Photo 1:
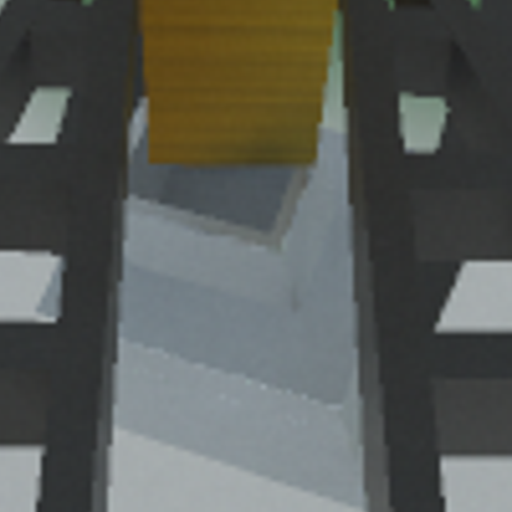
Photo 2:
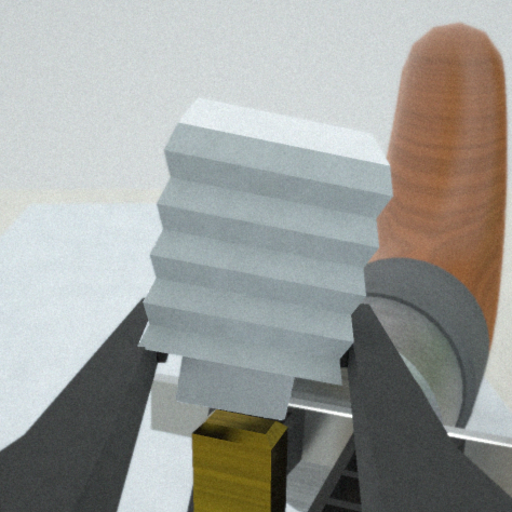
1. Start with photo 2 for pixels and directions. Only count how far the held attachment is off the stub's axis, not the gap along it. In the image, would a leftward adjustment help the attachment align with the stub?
No
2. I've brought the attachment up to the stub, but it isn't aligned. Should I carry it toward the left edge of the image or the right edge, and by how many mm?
The right edge, 2 mm
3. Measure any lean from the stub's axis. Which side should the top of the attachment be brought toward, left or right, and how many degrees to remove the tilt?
Left, 10°
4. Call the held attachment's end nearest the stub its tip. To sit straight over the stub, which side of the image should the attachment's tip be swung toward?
Right
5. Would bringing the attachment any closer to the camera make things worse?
No
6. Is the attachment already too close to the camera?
No
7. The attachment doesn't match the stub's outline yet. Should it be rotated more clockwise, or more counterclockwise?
It should be rotated more clockwise.
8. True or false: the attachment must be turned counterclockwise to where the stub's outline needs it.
False
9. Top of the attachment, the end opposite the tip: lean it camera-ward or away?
Away
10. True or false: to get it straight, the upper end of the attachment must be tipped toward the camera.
False
